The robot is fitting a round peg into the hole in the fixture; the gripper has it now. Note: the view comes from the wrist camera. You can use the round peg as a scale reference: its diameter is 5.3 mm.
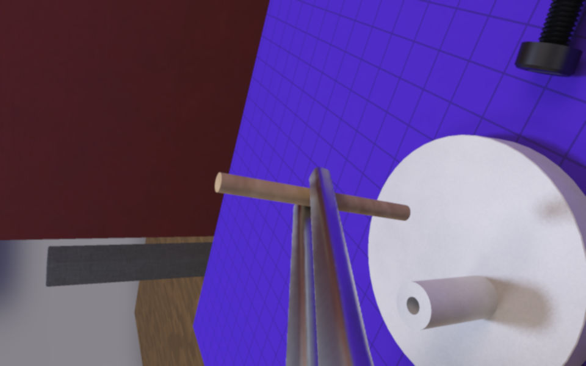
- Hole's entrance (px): (412, 305)
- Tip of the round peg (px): (404, 212)
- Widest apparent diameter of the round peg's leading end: 16 px
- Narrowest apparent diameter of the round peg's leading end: 11 px
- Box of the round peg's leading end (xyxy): [399, 205, 410, 220]
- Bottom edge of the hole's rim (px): (413, 314)
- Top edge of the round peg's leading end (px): (404, 205)
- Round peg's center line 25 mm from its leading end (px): (342, 202)
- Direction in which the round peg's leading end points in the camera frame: [0.88, 0.16, 0.45]
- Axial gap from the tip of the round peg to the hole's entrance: 6.0 mm
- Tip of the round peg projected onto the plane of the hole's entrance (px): (418, 213)
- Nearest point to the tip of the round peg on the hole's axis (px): (399, 307)
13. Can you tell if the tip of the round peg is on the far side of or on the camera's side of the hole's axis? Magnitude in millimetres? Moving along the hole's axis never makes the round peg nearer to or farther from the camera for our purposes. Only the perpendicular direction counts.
7.3 mm to the camera's side
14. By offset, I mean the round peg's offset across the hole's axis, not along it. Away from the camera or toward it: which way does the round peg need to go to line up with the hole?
away
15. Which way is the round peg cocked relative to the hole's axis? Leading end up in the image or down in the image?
Down
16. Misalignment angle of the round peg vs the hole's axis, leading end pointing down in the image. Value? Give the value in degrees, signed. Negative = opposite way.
7
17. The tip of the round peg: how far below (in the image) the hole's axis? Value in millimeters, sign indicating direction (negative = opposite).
-30.7
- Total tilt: 7 degrees
